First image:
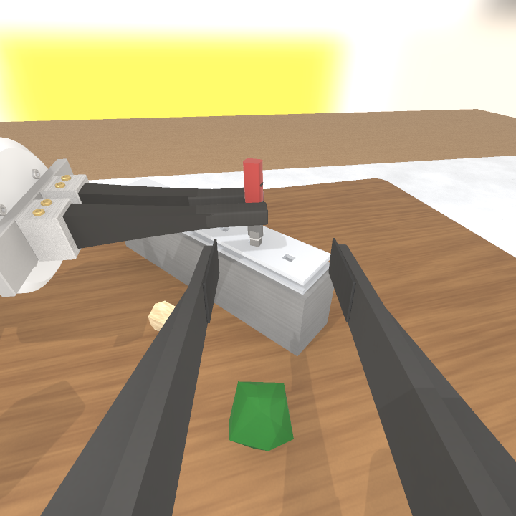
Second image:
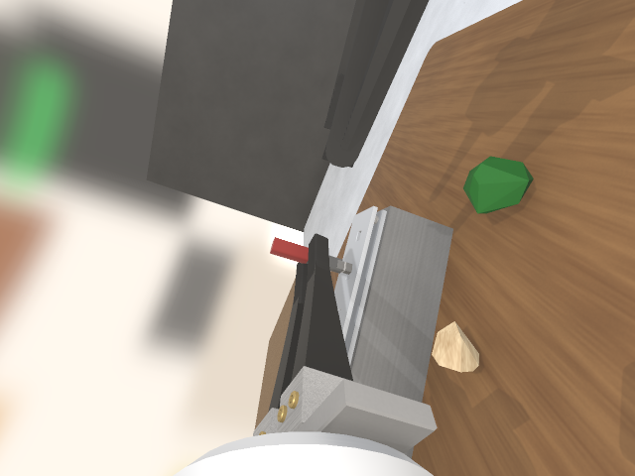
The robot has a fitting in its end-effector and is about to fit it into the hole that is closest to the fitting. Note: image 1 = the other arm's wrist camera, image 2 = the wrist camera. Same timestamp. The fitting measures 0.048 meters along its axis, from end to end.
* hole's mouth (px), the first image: (254, 241)
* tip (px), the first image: (255, 244)
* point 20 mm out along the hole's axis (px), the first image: (252, 211)
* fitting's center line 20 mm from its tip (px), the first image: (254, 212)
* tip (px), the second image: (350, 269)
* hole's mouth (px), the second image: (348, 273)
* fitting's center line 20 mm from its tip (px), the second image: (318, 259)
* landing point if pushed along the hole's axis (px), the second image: (351, 269)
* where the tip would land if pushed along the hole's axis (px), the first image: (255, 244)
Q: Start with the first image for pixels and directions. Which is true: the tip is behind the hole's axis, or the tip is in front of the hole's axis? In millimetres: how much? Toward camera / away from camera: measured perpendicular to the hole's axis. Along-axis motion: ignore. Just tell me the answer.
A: 3.1 mm in front
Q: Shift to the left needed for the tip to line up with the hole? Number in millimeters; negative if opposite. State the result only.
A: 0.7
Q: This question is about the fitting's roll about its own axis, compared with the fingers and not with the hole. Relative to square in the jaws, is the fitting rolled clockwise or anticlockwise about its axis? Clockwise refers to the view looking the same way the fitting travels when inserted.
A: clockwise
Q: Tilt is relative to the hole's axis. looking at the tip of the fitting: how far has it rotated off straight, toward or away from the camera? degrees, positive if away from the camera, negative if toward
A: -3°
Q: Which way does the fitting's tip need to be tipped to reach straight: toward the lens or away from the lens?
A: Away from the lens, by 3°.
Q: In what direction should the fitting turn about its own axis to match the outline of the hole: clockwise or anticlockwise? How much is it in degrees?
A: Can't tell exactly from this view: probably between 40° clockwise and 8° clockwise. A closer look or another angle would help.
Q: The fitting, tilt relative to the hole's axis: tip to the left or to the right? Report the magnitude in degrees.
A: 1° left
